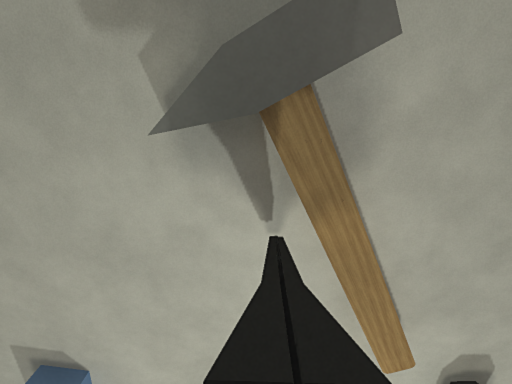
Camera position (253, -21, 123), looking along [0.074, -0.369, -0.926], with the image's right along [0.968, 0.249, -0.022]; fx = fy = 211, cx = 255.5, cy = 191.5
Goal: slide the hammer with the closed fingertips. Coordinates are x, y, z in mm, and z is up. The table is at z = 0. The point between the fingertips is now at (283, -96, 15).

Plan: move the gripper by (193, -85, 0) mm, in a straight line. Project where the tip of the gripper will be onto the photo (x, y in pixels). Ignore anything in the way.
(470, 379)

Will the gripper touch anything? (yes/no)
yes

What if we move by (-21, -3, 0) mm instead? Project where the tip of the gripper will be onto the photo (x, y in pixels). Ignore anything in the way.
(241, 243)

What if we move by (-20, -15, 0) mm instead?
(237, 258)

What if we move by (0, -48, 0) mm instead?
(255, 302)

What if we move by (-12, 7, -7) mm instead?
(260, 226)
